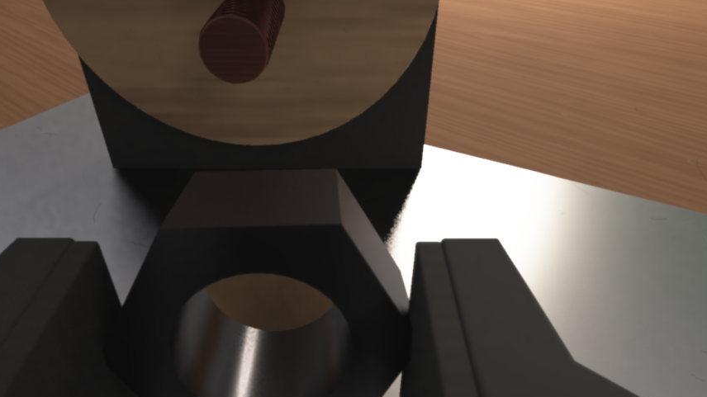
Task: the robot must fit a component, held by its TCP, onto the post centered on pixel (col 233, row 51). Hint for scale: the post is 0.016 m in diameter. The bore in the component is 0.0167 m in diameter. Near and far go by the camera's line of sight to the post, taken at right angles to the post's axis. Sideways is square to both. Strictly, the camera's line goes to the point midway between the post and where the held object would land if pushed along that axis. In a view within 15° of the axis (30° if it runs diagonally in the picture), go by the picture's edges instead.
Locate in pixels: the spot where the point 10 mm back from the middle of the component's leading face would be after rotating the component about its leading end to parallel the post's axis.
(262, 341)
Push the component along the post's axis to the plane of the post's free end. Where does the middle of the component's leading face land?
(308, 66)
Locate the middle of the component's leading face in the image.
(273, 272)
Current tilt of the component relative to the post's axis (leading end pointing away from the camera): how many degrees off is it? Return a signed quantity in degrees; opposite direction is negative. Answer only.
11.7
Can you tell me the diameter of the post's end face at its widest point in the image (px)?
70 px
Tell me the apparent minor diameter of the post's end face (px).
61 px
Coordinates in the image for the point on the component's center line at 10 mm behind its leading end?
(265, 326)
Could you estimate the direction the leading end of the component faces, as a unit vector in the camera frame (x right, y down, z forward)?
[-0.05, -0.41, 0.91]
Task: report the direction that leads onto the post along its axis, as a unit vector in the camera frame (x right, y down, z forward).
[0.00, -0.58, 0.81]
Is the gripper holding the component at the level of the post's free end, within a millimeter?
No
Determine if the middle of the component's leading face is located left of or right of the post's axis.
Right
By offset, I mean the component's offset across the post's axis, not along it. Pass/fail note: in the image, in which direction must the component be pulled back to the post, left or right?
Left
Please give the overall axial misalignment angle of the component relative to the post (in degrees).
11.8°
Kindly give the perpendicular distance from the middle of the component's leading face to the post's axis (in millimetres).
16.7 mm
